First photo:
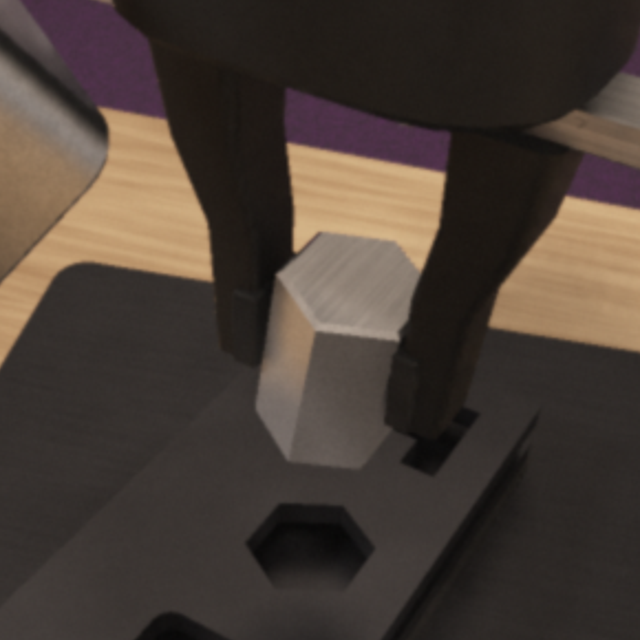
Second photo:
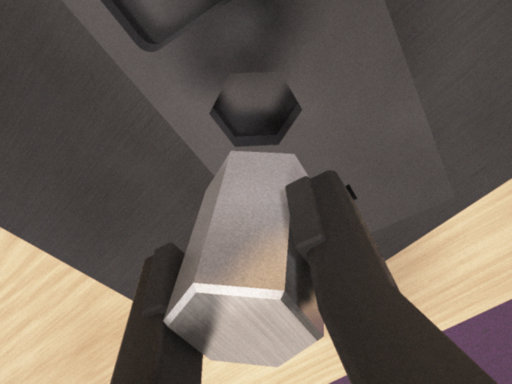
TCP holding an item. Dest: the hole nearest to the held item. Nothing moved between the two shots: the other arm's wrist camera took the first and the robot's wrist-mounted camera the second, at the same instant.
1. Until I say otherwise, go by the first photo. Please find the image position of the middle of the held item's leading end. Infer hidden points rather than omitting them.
(325, 419)
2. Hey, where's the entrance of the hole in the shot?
(310, 545)
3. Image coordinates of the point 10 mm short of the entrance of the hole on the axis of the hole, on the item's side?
(312, 516)
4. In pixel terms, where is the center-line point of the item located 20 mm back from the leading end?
(341, 352)
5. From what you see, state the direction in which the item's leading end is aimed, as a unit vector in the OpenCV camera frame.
[-0.14, 0.57, 0.81]
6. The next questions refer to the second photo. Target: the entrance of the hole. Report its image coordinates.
(255, 111)
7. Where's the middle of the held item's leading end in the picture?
(263, 191)
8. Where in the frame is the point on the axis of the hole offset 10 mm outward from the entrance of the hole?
(257, 127)
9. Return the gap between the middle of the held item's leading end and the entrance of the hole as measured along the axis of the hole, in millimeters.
38.9
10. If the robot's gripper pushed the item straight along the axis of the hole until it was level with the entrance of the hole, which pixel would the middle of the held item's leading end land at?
(255, 115)
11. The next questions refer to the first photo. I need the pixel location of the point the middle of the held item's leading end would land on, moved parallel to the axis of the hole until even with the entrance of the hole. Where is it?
(315, 543)
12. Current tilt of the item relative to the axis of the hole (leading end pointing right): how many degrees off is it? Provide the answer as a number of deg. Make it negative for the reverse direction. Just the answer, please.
-6
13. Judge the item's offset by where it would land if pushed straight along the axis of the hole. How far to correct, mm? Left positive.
1.3 mm
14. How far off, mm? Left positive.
-1.3 mm
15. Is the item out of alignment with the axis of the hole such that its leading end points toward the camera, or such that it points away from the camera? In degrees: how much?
7° away
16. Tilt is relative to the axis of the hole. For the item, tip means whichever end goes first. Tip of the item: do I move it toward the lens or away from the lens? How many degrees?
Toward the lens, 7°
